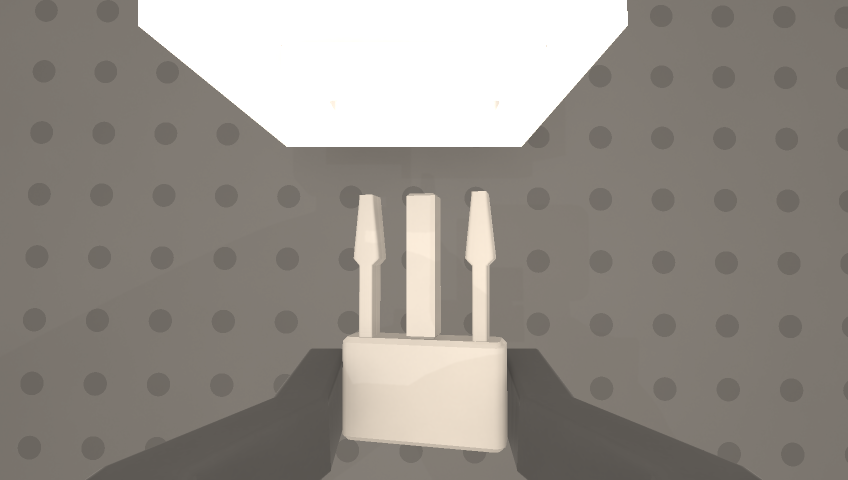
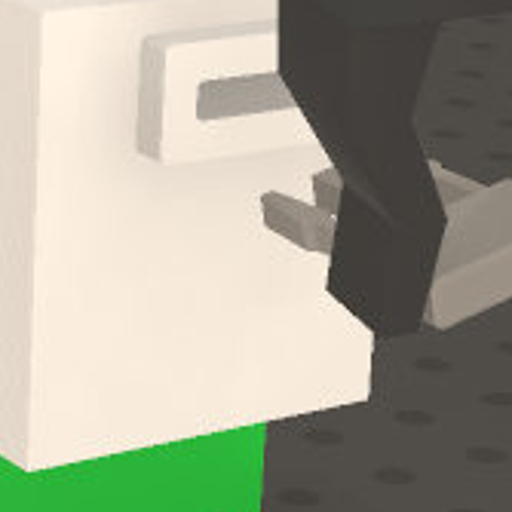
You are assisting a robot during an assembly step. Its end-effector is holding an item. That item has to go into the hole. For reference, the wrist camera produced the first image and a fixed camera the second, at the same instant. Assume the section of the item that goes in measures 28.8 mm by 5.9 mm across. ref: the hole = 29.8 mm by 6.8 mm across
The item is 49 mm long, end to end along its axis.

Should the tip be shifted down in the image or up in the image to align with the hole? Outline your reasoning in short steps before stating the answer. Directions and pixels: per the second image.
Tip at (325,184), hole at (270,91)
Gap along the axis ≈ 14.4 mm
Pushed straight in, it lands at (273,161)
Its miss has a component of 62.6 px down in the image
Scale that way ≈ 6.0 px/mm
Offset = 62.6 / 6.0 = 10.4 mm
Answer: Up
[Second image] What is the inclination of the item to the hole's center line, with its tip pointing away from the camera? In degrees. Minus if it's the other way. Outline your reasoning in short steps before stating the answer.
Tip at (325,184)
30 mm back along its center line: (440,235)
If it were straight, that would be at (440,235)
The difference has a component of 0.0 px toward the camera
At about 4.58 px/mm, that's 0.0 / 4.58 = 0.0 mm
Its rear end leans asin(0.0 / 30) = 0° that way
Answer: 0
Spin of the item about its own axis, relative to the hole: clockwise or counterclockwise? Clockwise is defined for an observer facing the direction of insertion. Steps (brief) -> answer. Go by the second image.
Across its tip, its midline runs from (323,168) to (327,200)
Matched to the hole, that would run from (326,167) to (324,201)
So it's rolled about 13° counterclockwise
Answer: Counterclockwise
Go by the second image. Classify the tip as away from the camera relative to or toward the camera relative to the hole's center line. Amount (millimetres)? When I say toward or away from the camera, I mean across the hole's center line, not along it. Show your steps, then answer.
The second image: tip at (325,184), hole at (270,91)
The first image: tip at (424,194), hole at (415,106)
Let g be the gap along the axis, d the offset away from the second image's camera, and s the offset downward in the second image
s ≈ 10.4 mm
In the second image it looks 14.2 mm out along the axis: 0.64 g + 0.77 d - 0.01 s = 14.2
In the first image it looks 17.4 mm out along the axis: 0.95 g + 0.12 d + 0.27 s = 17.4
Solving: g = 14.5 mm, d = 6.5 mm
Answer: Away, 6.5 mm
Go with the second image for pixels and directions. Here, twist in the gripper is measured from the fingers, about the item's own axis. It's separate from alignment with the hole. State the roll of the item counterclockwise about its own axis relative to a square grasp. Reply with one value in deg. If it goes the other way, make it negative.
13
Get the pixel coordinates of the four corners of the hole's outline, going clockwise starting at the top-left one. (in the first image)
(328,100), (500,100), (495,112), (335,112)
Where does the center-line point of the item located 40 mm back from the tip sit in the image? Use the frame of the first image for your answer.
(424,393)
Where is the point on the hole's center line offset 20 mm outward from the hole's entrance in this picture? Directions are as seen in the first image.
(414,217)
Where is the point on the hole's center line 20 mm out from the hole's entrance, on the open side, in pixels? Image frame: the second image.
(343,122)
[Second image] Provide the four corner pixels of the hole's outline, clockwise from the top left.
(197,81), (342,62), (339,101), (195,122)
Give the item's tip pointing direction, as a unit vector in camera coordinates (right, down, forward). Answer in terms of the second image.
[-0.61, -0.32, 0.72]
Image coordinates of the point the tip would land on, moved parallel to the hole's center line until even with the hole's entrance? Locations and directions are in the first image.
(424,125)
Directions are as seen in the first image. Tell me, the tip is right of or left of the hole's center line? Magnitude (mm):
Right, 1.7 mm
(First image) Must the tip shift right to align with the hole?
No
